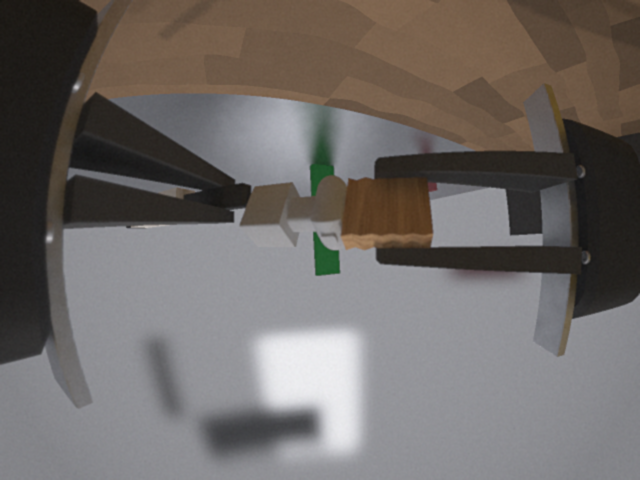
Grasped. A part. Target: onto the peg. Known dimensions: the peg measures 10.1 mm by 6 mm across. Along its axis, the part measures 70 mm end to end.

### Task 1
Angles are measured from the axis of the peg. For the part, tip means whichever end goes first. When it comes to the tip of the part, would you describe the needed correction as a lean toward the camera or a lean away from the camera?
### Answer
Away
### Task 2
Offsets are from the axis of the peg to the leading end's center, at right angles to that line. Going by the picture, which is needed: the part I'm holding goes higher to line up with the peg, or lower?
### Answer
higher
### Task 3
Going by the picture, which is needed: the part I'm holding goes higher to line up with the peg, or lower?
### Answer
higher
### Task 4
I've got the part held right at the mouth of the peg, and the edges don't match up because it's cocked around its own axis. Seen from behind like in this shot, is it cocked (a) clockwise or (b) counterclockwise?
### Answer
a
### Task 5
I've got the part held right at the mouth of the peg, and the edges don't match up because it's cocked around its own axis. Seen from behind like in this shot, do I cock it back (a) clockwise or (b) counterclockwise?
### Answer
b
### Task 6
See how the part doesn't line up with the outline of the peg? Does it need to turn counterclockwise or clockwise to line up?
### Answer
counterclockwise
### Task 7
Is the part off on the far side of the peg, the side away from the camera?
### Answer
Yes
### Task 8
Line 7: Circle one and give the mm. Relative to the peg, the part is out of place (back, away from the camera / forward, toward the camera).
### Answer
Back, away from the camera, 2.2 mm
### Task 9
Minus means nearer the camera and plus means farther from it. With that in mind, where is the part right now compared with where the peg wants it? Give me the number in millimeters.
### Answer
+2.2 mm
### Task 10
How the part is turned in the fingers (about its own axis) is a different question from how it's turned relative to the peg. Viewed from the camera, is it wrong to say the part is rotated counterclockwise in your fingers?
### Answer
Yes
